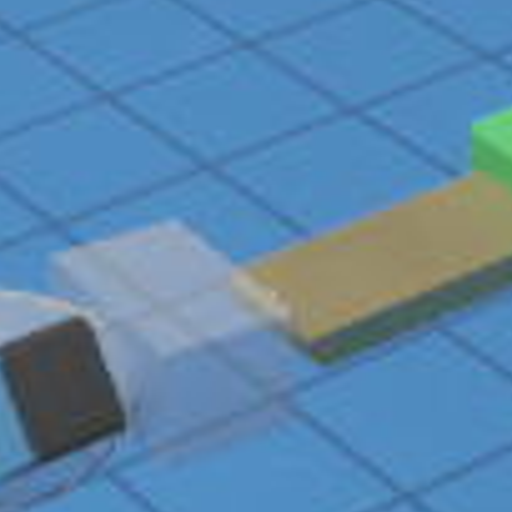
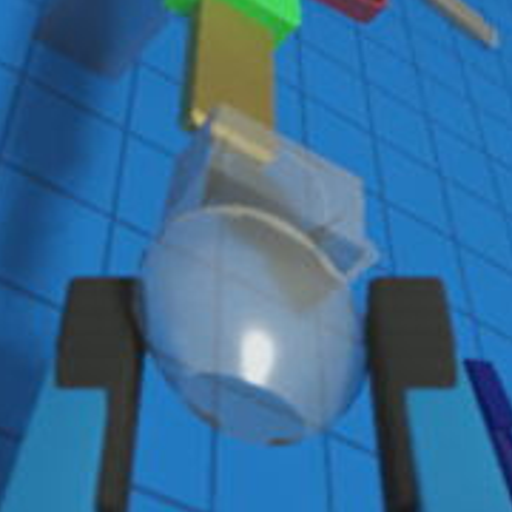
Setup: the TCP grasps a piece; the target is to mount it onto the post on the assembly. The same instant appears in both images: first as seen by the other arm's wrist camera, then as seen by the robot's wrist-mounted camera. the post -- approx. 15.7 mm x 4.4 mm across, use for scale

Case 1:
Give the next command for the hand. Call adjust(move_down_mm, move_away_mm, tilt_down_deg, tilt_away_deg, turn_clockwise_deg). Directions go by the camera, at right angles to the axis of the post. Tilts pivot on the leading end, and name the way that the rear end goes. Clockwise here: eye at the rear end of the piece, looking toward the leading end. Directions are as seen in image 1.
adjust(1.5, 6.4, 5, -4, 6)

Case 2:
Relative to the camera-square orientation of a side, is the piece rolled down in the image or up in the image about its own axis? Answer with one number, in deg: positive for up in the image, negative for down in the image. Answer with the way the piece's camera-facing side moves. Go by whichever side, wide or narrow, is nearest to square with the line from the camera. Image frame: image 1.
-31

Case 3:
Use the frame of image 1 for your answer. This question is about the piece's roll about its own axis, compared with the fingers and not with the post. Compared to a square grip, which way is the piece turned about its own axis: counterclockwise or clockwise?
Clockwise
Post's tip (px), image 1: [270, 322]
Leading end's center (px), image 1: [234, 320]
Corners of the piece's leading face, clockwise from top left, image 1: [173, 215], [293, 308], [297, 430], [180, 331]
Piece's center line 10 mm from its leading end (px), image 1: [147, 347]
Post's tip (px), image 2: [226, 147]
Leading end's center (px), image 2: [268, 171]
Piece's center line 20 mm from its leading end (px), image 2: [258, 268]
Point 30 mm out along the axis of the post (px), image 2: [221, 303]
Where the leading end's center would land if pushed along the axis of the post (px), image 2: [268, 138]
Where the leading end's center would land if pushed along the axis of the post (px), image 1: [292, 296]

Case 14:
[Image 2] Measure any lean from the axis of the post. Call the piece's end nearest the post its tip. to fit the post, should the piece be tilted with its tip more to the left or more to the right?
left

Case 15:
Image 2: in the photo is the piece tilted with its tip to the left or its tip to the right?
right

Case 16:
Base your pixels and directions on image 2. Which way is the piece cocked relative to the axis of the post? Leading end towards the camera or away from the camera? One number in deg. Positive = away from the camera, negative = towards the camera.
5

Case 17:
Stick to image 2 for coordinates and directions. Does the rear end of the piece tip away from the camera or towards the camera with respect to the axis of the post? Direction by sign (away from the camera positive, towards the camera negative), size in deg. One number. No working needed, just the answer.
-5
